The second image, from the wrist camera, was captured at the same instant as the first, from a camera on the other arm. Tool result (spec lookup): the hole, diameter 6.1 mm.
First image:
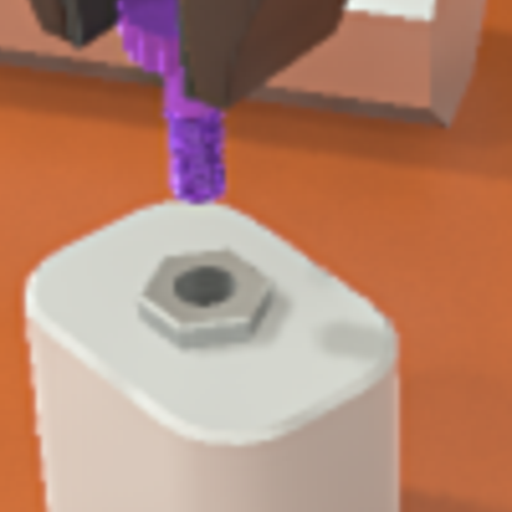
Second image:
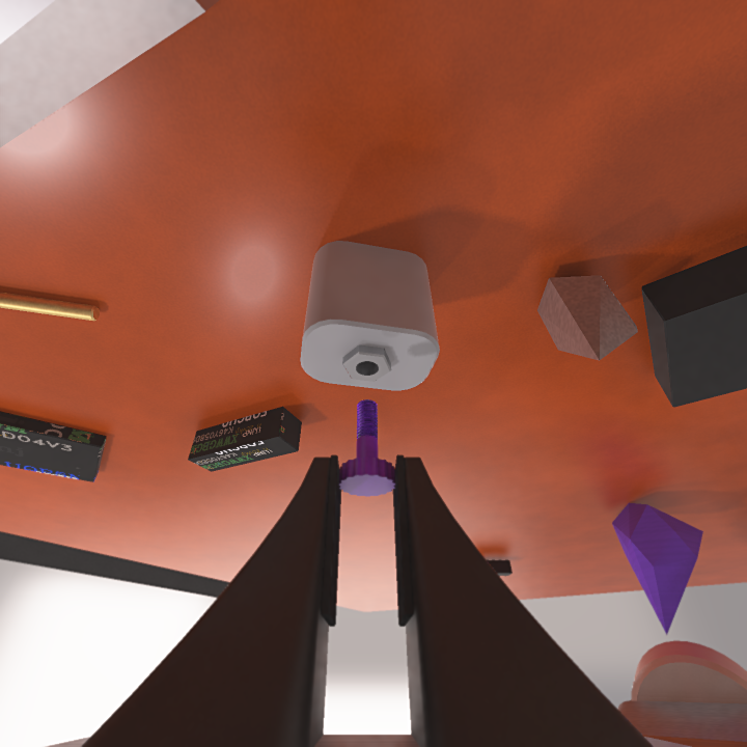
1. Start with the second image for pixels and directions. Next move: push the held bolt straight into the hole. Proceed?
Yes. It's lined up and straight, so push it straight in.
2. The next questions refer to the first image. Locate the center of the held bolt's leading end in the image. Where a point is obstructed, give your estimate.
(199, 190)
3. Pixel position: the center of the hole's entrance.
(205, 286)
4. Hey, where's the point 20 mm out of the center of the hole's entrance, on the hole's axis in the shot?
(194, 112)
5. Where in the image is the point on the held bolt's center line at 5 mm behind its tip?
(196, 146)
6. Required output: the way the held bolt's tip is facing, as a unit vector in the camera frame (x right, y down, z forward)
[0.00, 0.78, 0.62]
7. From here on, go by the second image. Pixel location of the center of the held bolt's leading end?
(367, 404)
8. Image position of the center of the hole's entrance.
(367, 368)
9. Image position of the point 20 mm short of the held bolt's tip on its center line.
(367, 483)
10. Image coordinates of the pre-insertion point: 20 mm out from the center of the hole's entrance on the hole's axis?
(367, 436)
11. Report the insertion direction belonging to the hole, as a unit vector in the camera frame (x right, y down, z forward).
[0.00, -0.78, 0.62]
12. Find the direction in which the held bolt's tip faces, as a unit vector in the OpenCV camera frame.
[0.00, -0.78, 0.62]
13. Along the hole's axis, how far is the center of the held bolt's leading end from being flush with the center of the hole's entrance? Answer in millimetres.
11.3 mm
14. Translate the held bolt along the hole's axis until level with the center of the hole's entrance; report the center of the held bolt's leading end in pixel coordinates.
(367, 368)
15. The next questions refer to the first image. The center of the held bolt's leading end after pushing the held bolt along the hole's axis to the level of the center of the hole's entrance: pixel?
(205, 286)
